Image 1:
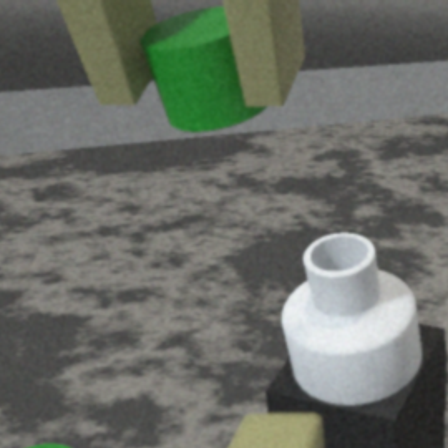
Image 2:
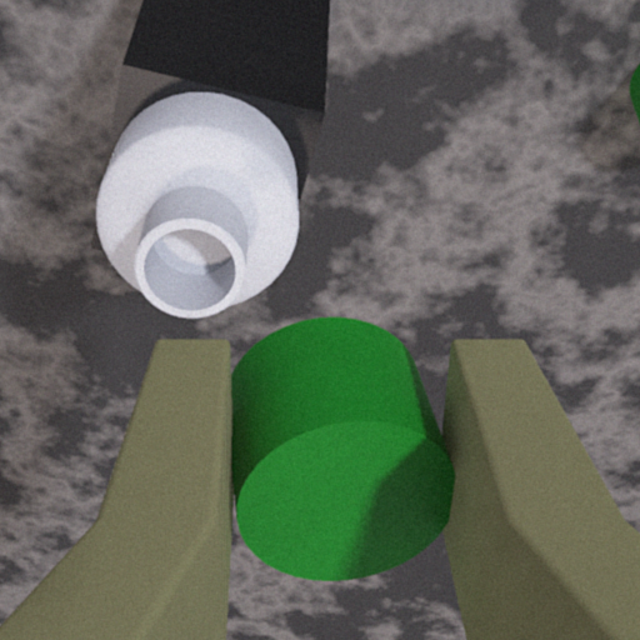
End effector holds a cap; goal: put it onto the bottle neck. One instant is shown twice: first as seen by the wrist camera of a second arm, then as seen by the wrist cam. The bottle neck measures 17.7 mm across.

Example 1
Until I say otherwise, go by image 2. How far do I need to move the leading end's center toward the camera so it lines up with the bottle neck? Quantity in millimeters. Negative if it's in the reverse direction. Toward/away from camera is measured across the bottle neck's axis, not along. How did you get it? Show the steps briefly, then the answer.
Image 2: leading end at (322, 395), bottle neck at (189, 270)
Image 1: leading end at (221, 108), bottle neck at (339, 253)
Let g be the gap along the axis, d the offset away from image 2's camera, and s the offset to the right in image 2
s ≈ 18.5 mm
In image 2 it looks 12.0 mm out along the axis: 0.47 g + 0.88 d - 0.11 s = 12.0
In image 1 it looks 34.6 mm out along the axis: 0.81 g + 0.56 d + 0.2 s = 34.6
Solving: g = 43.0 mm, d = -7.0 mm
Answer: -7.0
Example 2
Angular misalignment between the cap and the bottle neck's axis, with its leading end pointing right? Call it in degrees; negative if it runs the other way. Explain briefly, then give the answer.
Leading end at (322, 395)
10 mm back along its center line: (335, 453)
If it were straight, that would be at (326, 448)
The difference has a component of 10.3 px right
At about 9.17 px/mm, that's 10.3 / 9.17 = 1.1 mm
Its rear end leans asin(1.1 / 10) = 6° that way, so its leading end points left
Answer: -6
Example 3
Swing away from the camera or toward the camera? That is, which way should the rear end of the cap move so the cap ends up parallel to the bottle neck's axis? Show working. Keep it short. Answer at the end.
If it were straight, the cap would be seen about 35° from end-on
It's seen about 40° from end-on
Its rear end leans 40 - 35 = 5° away from the camera, so its leading end points toward the camera
Answer: Toward
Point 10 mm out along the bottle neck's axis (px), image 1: (333, 220)
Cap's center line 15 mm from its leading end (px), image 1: (199, 41)
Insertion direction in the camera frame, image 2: [0.00, -0.51, 0.86]
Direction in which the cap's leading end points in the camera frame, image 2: [-0.11, -0.58, 0.81]
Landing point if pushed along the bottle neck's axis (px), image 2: (310, 237)
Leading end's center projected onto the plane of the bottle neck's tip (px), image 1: (259, 266)
